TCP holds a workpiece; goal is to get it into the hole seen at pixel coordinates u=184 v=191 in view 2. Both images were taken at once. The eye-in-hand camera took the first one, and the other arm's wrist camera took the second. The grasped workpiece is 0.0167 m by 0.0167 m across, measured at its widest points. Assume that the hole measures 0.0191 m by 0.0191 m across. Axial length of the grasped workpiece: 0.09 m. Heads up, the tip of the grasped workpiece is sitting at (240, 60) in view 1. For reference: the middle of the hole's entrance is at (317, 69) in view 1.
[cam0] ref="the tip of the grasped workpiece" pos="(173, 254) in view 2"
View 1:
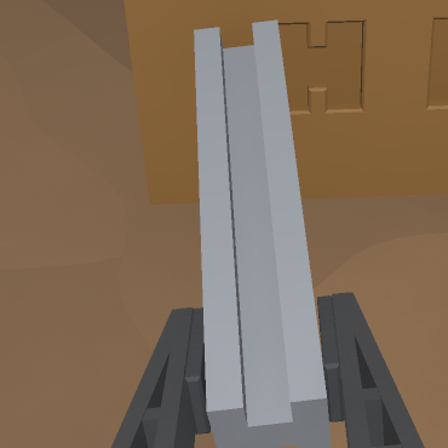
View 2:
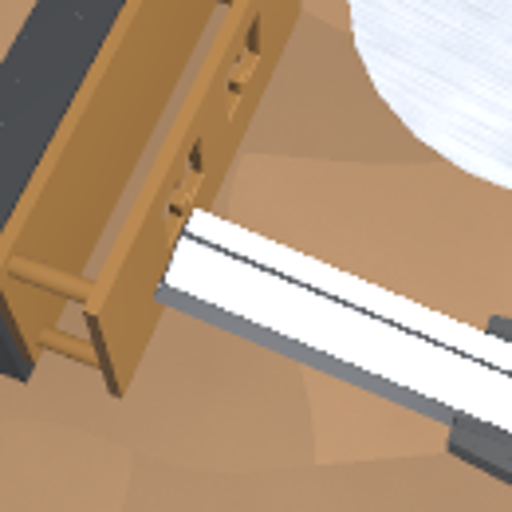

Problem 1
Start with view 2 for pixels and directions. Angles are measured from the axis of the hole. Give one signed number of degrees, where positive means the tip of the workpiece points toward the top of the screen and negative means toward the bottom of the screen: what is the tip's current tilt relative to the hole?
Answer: 3
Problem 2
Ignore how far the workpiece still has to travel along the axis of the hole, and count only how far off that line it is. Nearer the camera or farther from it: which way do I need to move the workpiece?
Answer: Farther from it.
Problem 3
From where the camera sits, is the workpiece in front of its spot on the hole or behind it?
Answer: in front
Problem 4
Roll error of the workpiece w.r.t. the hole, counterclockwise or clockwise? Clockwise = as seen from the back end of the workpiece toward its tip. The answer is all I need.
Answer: counterclockwise
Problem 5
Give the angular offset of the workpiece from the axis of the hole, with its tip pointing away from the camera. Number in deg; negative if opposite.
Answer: -15
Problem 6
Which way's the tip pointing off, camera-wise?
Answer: Toward the camera.
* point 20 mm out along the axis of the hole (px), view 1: (324, 107)
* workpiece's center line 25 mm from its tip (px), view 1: (247, 140)
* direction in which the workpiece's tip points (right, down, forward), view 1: [-0.08, -0.78, 0.62]
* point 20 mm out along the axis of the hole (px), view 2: (271, 222)
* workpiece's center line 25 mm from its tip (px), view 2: (283, 301)
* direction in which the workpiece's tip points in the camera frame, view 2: [-0.91, -0.40, -0.09]
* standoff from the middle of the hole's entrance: 4.6 mm
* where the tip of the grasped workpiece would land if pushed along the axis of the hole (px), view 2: (152, 247)
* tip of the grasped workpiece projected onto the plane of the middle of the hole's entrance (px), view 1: (240, 52)
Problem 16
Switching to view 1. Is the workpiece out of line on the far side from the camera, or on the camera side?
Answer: On the camera side, 5.0 mm.
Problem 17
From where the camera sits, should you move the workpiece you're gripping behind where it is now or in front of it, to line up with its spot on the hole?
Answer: Behind
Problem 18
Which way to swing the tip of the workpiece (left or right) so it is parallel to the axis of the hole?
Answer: right
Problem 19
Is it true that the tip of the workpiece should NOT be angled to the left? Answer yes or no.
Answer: yes
